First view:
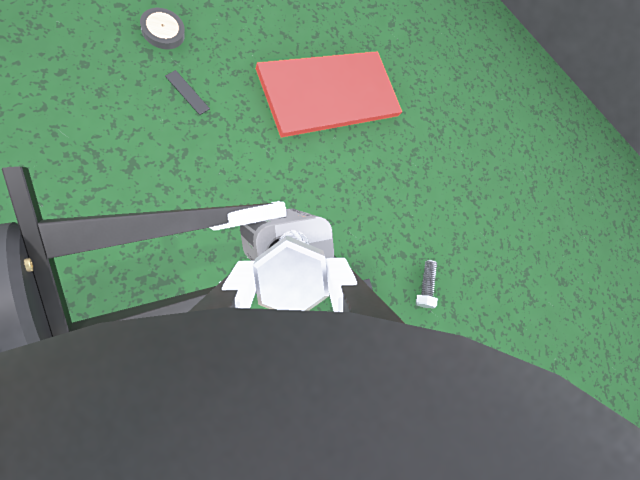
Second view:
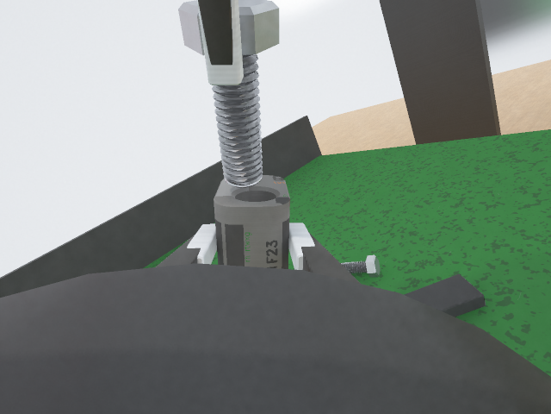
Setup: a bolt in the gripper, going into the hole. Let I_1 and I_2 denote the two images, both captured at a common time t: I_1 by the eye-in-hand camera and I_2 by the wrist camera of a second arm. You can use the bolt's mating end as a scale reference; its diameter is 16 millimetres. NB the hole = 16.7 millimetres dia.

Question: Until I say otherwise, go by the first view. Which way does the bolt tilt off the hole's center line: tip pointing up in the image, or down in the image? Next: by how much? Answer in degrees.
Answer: 0 degrees

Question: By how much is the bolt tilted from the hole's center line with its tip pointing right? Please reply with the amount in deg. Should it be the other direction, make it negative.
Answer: +19

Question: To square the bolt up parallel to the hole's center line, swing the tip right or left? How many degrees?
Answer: left, 19 degrees

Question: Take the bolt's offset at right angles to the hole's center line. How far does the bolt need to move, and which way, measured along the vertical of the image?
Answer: 5.3 mm toward the bottom

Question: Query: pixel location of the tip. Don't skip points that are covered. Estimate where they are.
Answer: (293, 245)

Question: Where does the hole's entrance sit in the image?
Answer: (283, 253)

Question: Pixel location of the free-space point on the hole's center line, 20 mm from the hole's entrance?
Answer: (295, 262)

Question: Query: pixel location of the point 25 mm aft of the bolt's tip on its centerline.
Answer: (292, 257)

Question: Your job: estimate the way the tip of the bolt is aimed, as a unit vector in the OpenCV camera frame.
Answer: [-0.06, -0.20, 0.98]

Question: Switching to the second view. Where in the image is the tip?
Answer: (243, 177)

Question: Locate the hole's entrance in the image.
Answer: (255, 193)

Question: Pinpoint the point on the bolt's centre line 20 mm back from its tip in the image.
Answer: (239, 131)

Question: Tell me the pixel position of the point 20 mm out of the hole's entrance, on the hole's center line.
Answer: (254, 143)

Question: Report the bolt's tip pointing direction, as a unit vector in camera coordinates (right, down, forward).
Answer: [0.01, 0.77, 0.64]

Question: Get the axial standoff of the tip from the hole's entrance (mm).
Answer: 5.5 mm

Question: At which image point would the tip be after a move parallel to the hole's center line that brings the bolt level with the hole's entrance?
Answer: (243, 190)

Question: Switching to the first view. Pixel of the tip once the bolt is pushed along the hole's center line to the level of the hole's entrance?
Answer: (290, 243)
